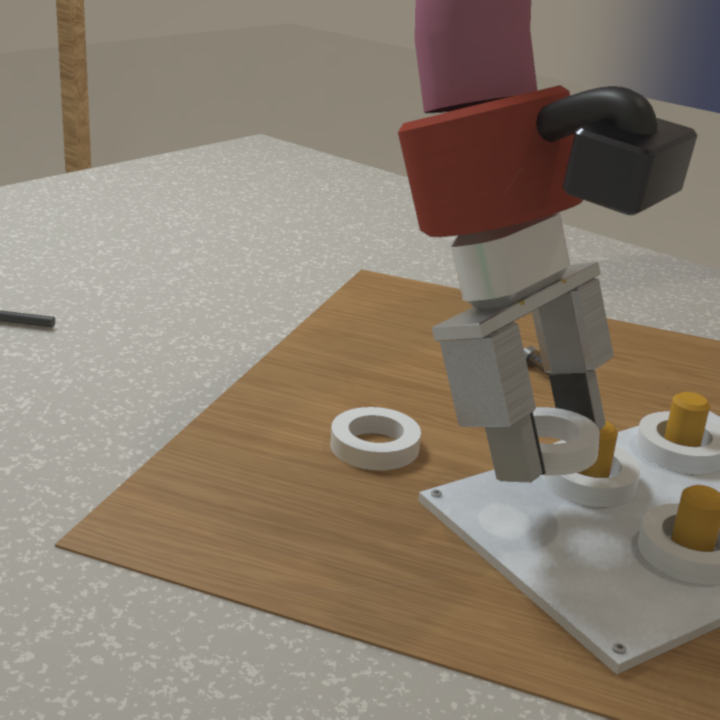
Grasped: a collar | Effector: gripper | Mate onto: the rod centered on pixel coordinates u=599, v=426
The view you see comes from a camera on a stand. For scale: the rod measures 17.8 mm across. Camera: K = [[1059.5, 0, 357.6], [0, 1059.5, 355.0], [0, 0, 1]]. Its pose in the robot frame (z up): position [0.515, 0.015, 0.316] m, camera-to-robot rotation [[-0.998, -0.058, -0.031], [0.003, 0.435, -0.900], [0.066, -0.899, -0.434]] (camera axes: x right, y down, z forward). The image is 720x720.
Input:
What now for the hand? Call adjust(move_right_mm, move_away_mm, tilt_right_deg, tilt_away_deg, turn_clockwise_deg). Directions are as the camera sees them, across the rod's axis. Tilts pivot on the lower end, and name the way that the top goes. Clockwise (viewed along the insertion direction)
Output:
adjust(20.8, 38.1, 5, -2, 0)

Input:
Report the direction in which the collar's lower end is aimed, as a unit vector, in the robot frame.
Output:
[-0.08, 0.06, -1.00]

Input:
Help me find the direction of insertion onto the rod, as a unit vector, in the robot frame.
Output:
[0.00, 0.00, -1.00]

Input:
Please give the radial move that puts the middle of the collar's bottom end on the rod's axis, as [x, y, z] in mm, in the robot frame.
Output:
[-30.2, -31.2, 0.0]
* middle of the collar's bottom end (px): (545, 451)
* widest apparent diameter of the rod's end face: 31 px
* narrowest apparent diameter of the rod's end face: 14 px
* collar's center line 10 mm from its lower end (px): (546, 430)
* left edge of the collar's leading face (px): (494, 445)
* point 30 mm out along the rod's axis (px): (610, 367)
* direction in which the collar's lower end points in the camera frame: [0.01, 0.92, 0.38]
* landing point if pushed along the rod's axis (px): (544, 458)
